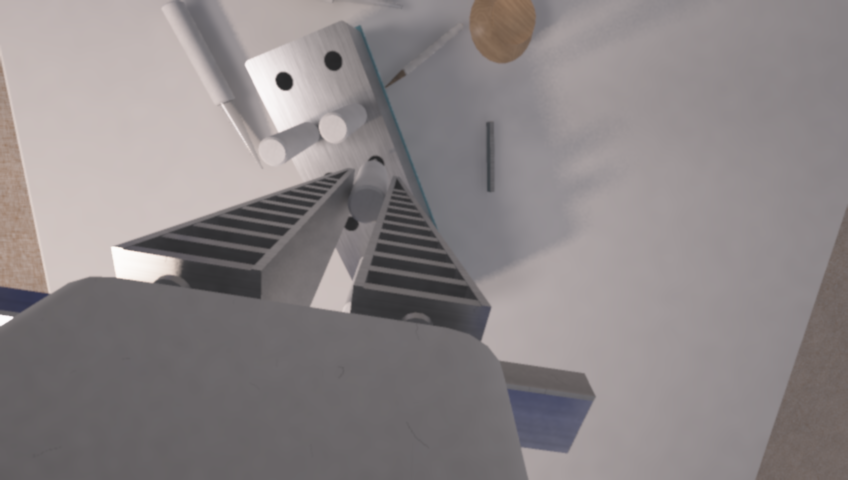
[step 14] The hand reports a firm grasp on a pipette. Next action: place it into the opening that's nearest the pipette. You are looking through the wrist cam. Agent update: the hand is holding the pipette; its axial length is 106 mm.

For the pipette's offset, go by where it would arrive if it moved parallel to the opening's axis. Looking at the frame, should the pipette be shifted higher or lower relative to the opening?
Lower
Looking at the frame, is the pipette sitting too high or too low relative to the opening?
Too high
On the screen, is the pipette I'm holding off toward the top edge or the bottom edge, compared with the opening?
top
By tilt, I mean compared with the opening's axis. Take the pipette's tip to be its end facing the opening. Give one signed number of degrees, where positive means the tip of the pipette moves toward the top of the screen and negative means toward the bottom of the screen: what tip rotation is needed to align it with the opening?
4
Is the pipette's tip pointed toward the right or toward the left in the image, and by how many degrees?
Toward the left, 6°
